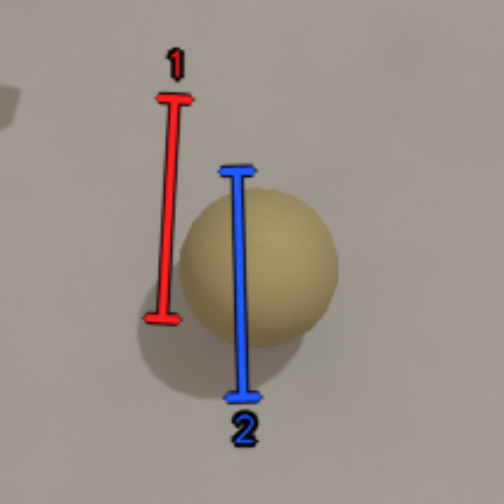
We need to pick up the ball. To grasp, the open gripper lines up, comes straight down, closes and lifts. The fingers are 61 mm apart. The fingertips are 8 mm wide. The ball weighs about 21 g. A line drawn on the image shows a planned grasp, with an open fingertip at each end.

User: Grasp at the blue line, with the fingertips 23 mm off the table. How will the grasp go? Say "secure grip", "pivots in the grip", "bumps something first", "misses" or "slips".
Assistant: secure grip
